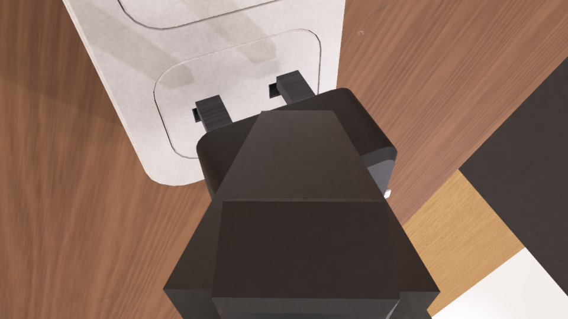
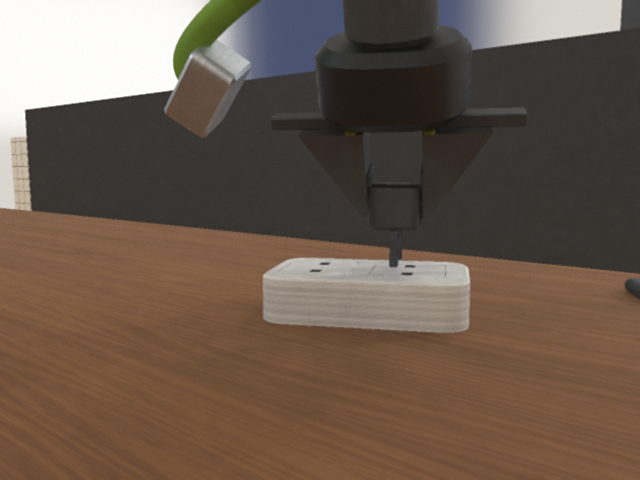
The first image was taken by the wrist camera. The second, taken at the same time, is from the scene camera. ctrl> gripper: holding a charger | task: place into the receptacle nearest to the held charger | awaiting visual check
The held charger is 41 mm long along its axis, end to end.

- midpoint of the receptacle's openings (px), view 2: (408, 269)
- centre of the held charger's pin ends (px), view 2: (395, 263)
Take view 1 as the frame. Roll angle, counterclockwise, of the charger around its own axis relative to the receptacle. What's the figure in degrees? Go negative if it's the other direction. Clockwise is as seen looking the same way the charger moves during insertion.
0
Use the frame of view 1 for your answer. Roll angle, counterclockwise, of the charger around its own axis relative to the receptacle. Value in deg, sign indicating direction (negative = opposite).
0
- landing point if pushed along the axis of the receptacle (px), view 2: (395, 269)
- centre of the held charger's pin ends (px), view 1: (248, 89)
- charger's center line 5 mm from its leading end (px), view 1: (255, 102)
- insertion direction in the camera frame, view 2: [0.00, 0.99, 0.13]
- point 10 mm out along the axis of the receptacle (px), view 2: (408, 250)
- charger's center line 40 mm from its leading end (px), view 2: (396, 184)
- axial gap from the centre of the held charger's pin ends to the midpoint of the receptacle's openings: 3.4 mm
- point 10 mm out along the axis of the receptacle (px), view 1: (258, 123)
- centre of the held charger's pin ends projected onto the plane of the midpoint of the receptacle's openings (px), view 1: (243, 81)
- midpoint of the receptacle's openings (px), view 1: (245, 99)
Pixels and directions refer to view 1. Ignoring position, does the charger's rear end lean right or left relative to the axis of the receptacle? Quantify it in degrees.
0°
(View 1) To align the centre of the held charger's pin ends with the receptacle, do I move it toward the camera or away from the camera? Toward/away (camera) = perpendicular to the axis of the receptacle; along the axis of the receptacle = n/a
away
